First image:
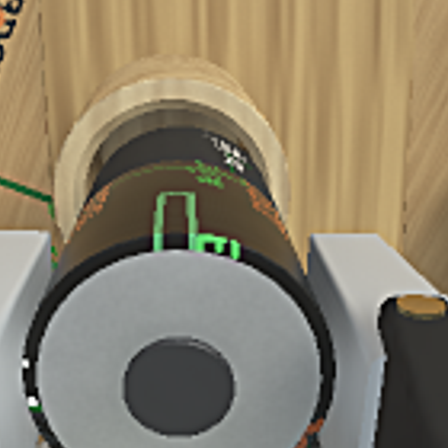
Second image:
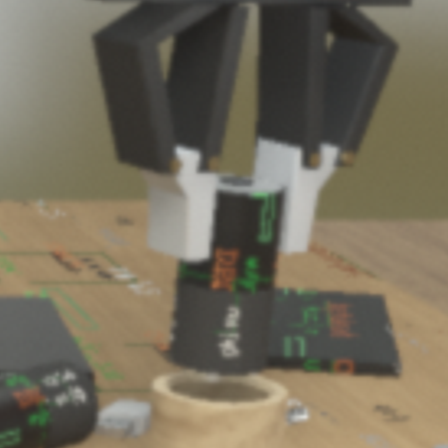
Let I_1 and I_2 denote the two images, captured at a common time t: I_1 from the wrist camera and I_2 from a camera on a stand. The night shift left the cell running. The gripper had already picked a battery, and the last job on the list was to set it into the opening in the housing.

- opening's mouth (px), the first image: (172, 197)
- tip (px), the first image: (179, 216)
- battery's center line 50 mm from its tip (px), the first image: (179, 339)
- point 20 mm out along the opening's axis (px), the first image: (173, 232)
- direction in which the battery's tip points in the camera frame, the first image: [-0.01, -0.33, 0.94]
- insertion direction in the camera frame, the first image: [-0.04, -0.36, 0.93]
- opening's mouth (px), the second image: (220, 387)
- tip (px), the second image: (216, 363)
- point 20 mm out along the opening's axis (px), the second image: (224, 329)
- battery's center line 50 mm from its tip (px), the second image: (232, 216)
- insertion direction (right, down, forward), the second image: [-0.03, 0.96, 0.28]
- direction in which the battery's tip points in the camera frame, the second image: [-0.07, 0.96, 0.29]
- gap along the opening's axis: 8.4 mm
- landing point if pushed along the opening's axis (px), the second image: (214, 387)
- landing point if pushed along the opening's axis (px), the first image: (178, 203)

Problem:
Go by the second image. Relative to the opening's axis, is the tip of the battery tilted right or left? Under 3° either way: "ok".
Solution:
ok

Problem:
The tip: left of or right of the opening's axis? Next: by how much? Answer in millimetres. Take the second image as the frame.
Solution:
left, 1.7 mm

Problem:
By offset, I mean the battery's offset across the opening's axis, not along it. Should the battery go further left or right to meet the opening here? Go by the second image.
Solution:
right

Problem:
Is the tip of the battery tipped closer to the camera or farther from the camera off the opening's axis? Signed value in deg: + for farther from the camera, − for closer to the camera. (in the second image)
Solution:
0

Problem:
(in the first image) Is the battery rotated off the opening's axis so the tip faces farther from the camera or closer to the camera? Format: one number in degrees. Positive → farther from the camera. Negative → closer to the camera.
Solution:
1
